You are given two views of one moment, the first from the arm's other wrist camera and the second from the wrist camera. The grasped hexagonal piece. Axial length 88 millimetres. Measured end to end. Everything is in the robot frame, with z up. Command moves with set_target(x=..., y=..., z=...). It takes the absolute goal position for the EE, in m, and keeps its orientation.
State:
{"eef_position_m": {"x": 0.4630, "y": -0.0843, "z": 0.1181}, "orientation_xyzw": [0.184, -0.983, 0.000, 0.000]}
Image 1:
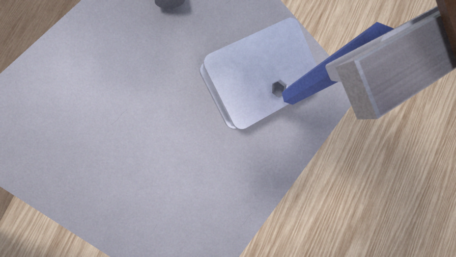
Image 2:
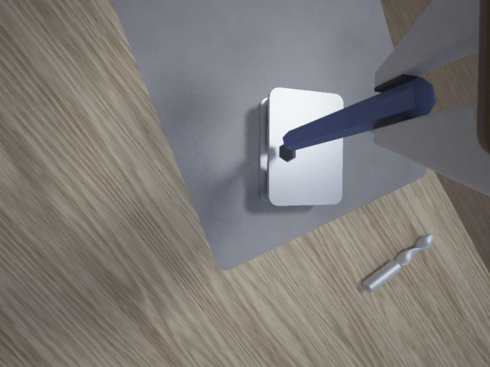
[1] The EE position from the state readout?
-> {"x": 0.4630, "y": -0.0843, "z": 0.1181}
